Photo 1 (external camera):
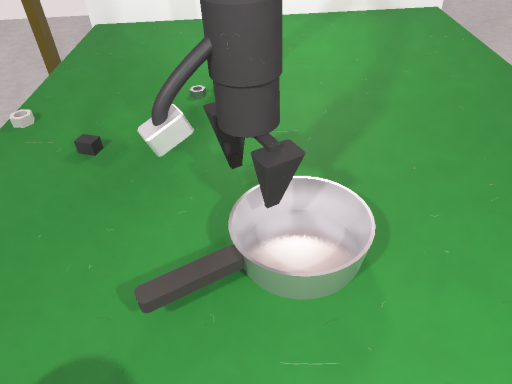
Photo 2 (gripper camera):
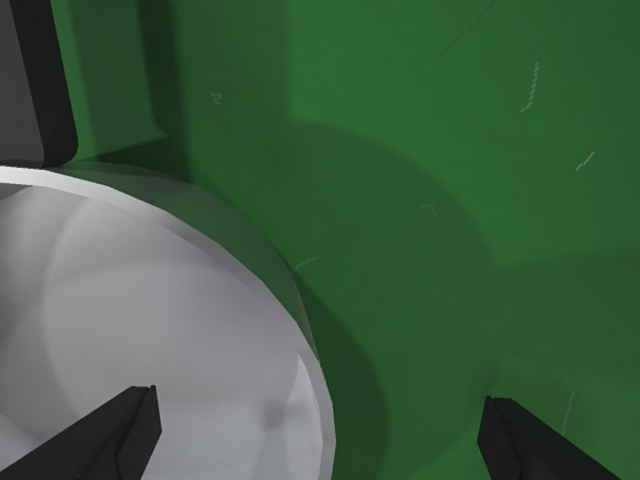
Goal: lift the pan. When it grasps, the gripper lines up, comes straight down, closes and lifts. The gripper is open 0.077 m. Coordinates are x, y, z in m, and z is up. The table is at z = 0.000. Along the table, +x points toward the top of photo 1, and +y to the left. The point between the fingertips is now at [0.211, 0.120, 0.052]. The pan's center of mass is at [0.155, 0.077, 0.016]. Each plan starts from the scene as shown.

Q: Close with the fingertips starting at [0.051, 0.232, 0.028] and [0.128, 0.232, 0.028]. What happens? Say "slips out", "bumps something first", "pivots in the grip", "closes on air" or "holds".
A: slips out

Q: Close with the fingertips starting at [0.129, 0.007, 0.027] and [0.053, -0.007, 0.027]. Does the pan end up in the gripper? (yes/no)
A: no

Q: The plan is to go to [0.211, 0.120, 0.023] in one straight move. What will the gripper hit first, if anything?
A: Nothing

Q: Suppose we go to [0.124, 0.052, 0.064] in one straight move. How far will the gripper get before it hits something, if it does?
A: All the way

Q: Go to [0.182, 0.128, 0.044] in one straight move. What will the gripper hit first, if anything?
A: Nothing
